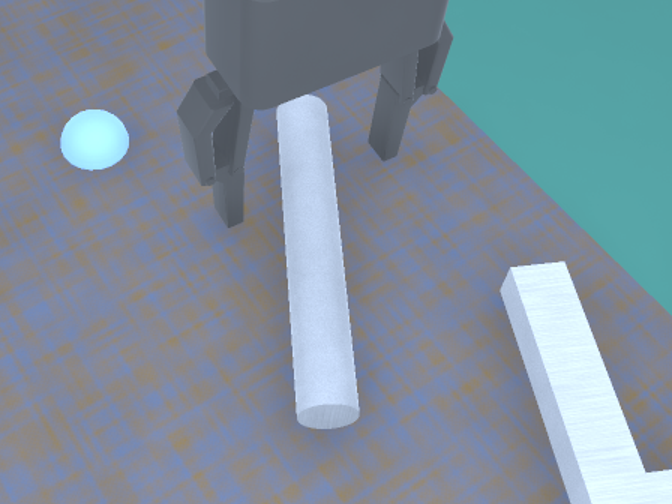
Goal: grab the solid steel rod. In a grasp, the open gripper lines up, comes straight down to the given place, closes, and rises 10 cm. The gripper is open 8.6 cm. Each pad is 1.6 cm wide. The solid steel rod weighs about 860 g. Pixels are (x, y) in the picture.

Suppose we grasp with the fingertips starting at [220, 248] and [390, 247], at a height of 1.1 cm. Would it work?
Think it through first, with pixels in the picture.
Way in: clear.
The fingers overlap it by 1.7 cm from their tips.
Width at the pads: 2.7 cm
Once gripped, the pads press on it head-on.
Weight: about 860 g
Center of mass: [313, 247], 0.2 cm horizontally from the middle of where it's gripped
The pads can hold that.
Answer: Yes
